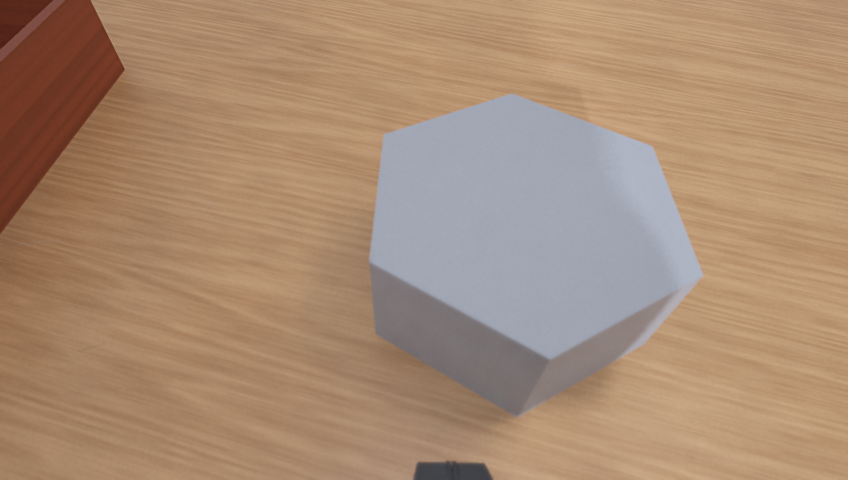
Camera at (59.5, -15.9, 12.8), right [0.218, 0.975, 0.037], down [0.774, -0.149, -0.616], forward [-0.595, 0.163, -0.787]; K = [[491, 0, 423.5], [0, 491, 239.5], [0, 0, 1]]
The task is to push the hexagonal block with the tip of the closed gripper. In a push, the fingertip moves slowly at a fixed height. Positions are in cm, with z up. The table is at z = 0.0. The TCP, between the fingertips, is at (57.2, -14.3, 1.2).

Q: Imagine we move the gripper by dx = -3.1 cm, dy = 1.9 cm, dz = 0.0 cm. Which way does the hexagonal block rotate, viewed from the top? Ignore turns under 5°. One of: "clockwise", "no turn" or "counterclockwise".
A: no turn
